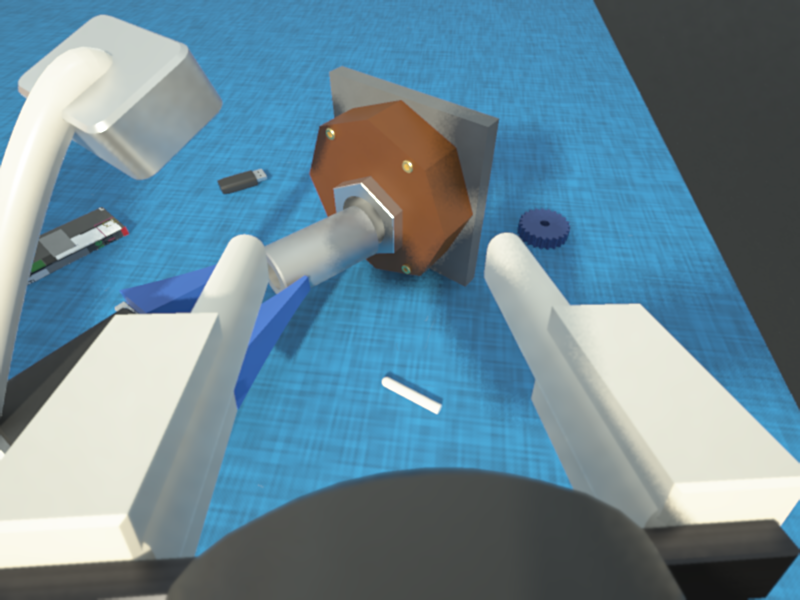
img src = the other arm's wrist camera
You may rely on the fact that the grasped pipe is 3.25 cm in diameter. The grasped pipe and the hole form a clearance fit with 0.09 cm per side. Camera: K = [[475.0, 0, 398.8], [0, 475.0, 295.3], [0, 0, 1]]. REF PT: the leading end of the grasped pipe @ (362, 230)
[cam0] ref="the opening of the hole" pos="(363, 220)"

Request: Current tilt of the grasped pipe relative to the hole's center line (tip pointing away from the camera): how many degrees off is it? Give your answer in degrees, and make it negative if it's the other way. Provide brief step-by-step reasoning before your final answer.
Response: If it were straight, the grasped pipe would be seen about 56° from end-on
It's seen about 64° from end-on
Its back end leans 64 - 56 = 8° away from the camera, so its tip points toward the camera
Final answer: -8
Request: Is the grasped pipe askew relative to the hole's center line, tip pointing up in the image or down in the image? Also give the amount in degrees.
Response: Down, 10°
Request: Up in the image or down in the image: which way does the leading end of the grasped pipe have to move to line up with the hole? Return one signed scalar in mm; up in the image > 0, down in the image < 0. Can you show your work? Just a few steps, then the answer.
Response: Tip at (362, 230), hole at (363, 220)
Gap along the axis ≈ 5.0 mm
Pushed straight in, it lands at (367, 226)
Its miss has a component of 7.2 px down in the image
Scale that way ≈ 1.62 px/mm
Offset = 7.2 / 1.62 = 4.4 mm
Final answer: 4.4
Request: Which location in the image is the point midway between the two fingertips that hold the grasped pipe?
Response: (286, 268)
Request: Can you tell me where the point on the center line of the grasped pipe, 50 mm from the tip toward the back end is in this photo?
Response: (292, 265)
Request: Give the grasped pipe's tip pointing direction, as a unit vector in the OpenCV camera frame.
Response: [0.77, -0.46, 0.44]
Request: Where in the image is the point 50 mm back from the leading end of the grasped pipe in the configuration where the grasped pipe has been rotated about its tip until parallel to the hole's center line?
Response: (303, 275)
